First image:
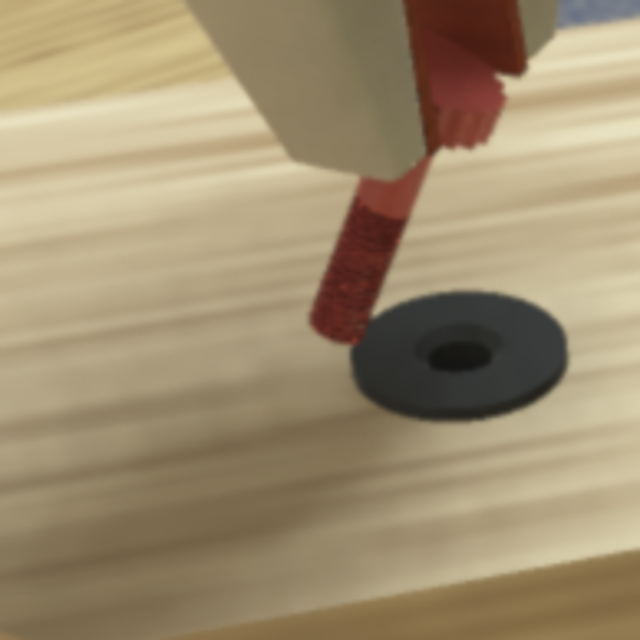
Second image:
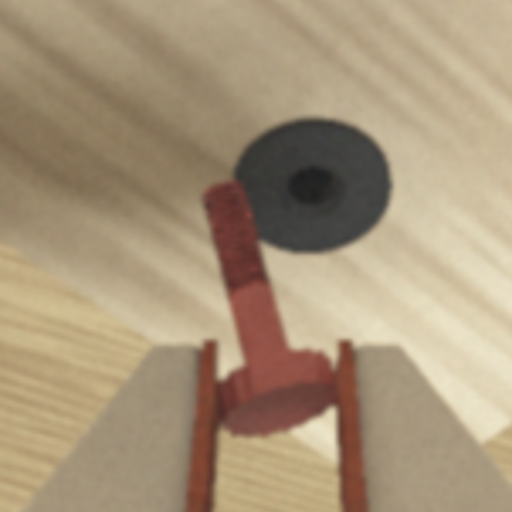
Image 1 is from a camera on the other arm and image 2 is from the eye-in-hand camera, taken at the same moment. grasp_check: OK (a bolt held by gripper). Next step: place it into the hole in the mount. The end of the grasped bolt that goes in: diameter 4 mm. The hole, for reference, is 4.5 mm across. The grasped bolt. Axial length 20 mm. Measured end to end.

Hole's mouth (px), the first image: (458, 347)
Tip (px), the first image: (334, 328)
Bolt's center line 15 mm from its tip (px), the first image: (409, 134)
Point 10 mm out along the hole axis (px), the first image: (447, 217)
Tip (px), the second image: (222, 192)
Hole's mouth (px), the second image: (312, 191)
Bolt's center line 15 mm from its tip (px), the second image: (266, 351)
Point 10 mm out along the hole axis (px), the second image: (321, 264)
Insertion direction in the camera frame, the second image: [-0.05, -0.47, 0.88]
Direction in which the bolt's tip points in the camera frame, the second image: [-0.26, -0.73, 0.63]
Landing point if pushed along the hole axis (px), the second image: (222, 158)
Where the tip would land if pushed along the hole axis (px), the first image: (342, 392)

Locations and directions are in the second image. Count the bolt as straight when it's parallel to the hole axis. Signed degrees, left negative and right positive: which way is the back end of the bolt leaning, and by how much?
+11°

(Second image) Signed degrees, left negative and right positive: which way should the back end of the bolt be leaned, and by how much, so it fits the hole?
-11°

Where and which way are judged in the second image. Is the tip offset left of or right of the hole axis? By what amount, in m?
Left, 0.0081 m

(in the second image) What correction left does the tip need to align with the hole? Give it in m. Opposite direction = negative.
-0.0081

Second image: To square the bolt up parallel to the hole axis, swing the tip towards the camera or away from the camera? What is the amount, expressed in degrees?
Away, 22 degrees

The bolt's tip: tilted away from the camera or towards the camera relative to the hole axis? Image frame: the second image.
Towards

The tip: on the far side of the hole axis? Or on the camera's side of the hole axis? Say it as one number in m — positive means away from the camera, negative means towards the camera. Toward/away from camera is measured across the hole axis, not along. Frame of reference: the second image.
-0.0044

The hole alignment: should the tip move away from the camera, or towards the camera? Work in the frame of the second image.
Away

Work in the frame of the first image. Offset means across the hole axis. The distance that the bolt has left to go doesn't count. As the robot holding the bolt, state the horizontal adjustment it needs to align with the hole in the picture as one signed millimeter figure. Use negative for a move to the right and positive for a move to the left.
-8.2 mm

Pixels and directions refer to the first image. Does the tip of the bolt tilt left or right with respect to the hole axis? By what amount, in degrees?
Left, 24 degrees

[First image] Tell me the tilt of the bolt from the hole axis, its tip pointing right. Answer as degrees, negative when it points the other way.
-24
